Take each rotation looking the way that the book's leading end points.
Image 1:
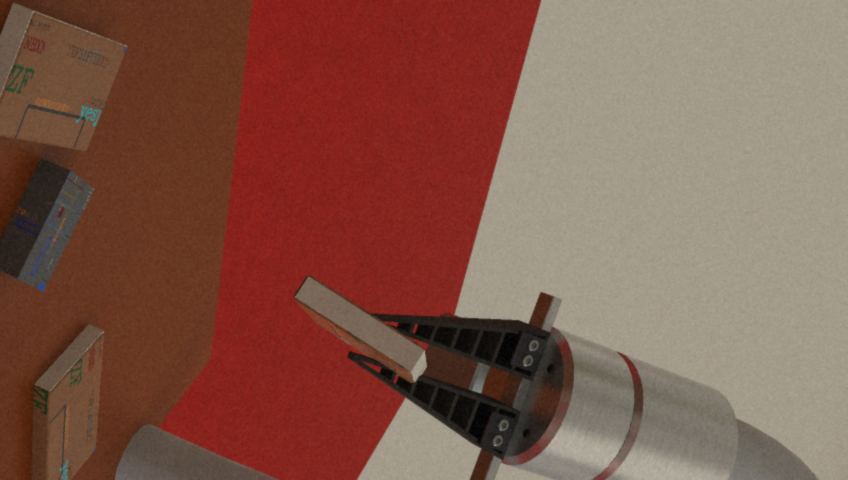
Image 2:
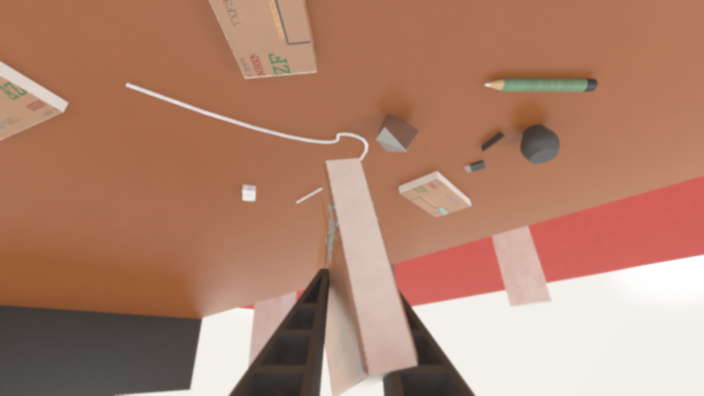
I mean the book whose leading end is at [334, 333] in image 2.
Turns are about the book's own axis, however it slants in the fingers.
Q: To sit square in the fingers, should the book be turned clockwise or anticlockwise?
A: clockwise

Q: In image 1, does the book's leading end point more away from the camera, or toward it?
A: toward
